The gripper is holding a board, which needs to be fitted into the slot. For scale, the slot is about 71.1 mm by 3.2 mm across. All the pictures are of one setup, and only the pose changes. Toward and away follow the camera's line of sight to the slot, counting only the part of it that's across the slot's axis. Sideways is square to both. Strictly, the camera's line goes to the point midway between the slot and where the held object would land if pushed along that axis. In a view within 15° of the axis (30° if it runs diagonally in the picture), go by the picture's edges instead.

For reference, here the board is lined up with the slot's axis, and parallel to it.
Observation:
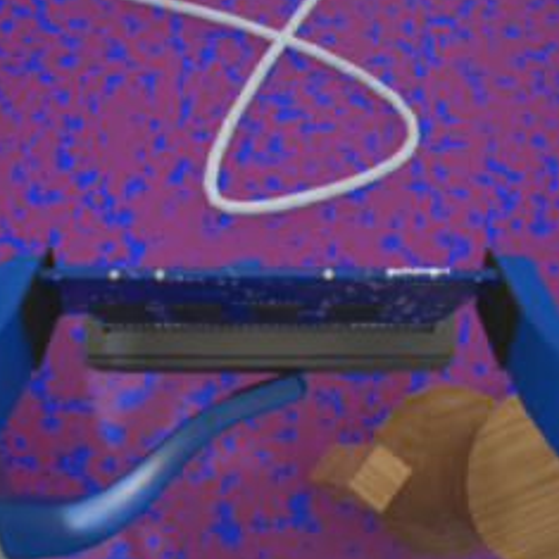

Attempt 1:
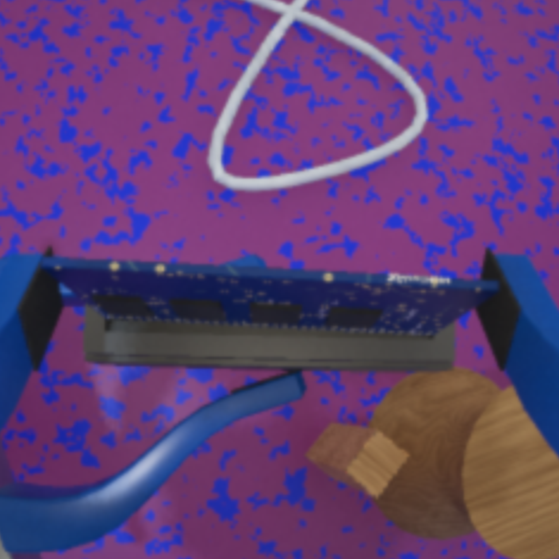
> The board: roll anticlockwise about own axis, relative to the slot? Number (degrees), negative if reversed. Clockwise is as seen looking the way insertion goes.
-1.7
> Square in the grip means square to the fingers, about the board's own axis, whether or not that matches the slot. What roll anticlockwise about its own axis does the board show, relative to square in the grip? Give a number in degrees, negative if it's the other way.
-3.1
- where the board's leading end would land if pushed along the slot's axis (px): (269, 325)
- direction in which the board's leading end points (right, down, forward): [-0.05, 0.20, 0.98]

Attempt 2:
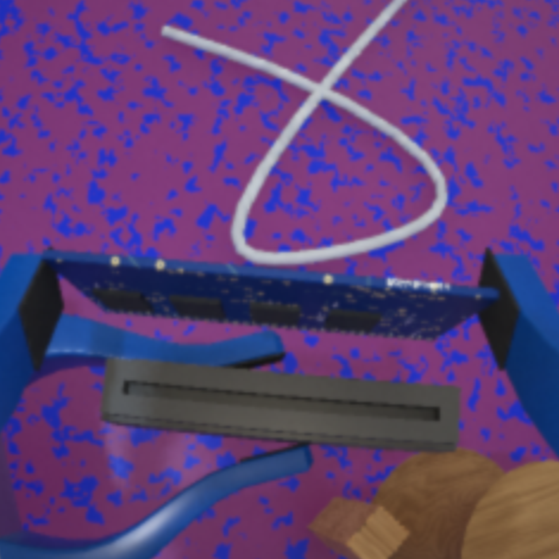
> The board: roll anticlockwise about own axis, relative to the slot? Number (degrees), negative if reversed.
+0.2
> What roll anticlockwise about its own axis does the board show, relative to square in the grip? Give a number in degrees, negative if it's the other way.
-5.1
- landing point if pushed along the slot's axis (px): (269, 334)
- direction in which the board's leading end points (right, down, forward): [-0.05, 0.20, 0.98]

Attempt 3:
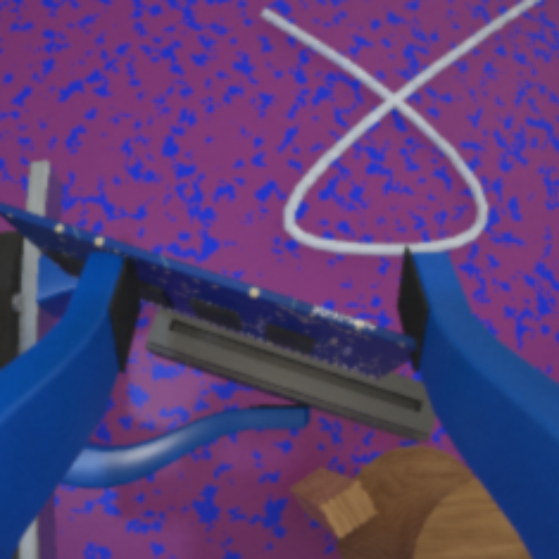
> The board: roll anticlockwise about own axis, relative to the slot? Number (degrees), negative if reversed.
+0.1
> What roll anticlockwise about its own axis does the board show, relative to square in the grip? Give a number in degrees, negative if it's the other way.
-18.5
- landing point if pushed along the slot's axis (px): (230, 350)
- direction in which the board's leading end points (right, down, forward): [-0.05, 0.20, 0.98]

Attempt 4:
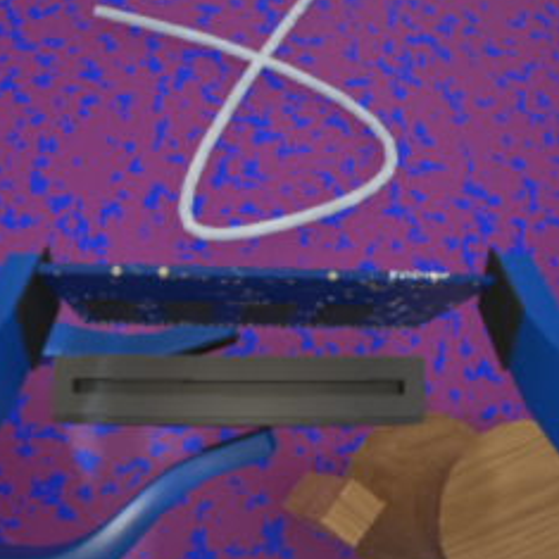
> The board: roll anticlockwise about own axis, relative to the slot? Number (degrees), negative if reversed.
0.0
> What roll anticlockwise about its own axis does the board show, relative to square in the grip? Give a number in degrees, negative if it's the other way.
0.0
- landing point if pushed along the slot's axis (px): (252, 326)
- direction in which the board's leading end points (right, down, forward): [-0.15, 0.20, 0.97]

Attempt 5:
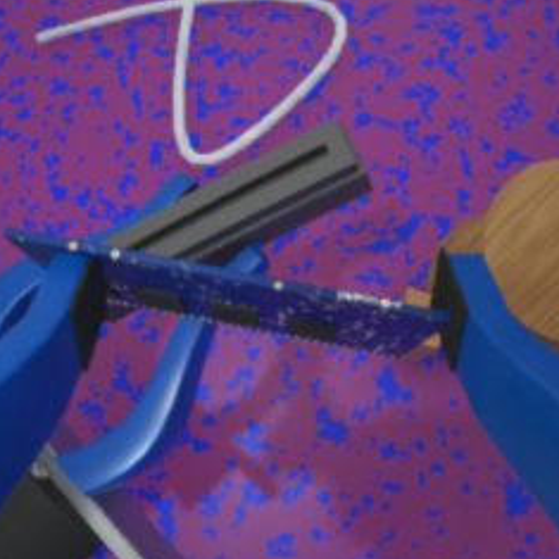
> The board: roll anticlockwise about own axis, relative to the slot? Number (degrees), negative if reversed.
-35.1
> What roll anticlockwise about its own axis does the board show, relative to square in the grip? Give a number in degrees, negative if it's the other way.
-11.2
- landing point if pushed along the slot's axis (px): (257, 329)
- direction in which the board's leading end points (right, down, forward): [-0.05, 0.20, 0.98]

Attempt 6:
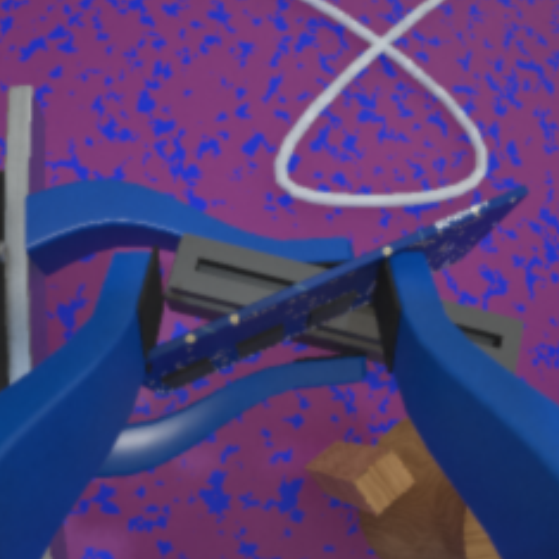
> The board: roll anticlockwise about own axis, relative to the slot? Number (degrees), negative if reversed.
+38.3
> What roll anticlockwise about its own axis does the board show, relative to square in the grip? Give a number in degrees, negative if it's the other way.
+24.4
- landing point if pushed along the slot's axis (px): (311, 327)
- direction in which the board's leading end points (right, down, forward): [-0.05, 0.20, 0.98]

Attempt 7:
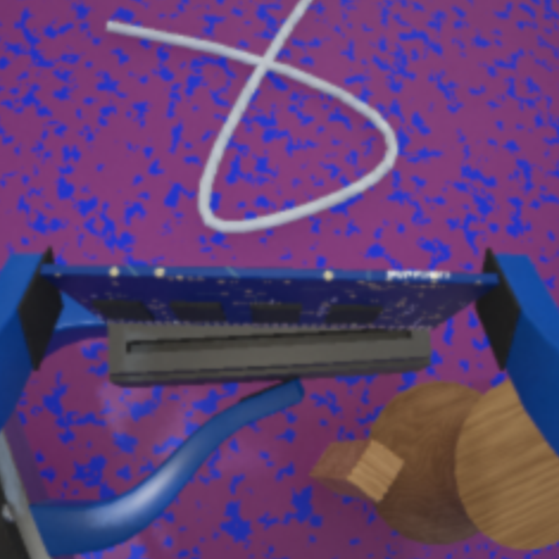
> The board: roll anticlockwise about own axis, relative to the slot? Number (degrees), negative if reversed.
-4.2
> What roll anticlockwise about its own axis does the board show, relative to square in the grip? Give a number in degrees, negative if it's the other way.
-1.2
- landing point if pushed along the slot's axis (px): (269, 342)
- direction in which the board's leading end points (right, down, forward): [-0.05, 0.20, 0.98]
